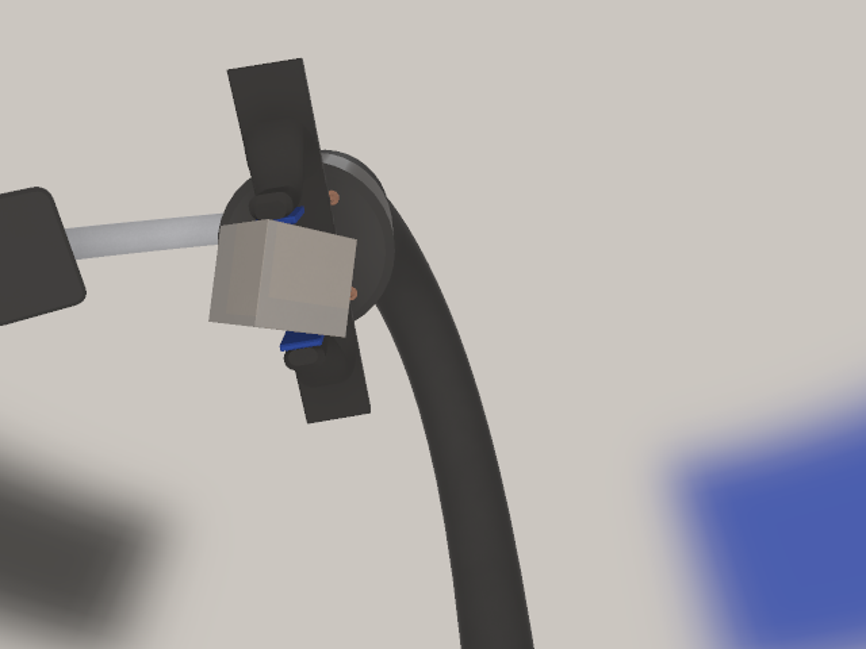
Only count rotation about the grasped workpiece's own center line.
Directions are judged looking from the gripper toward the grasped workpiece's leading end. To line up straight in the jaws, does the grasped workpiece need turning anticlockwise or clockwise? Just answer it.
clockwise

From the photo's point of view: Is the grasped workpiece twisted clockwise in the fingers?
yes

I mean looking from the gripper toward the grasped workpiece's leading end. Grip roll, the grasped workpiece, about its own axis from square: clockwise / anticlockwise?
anticlockwise
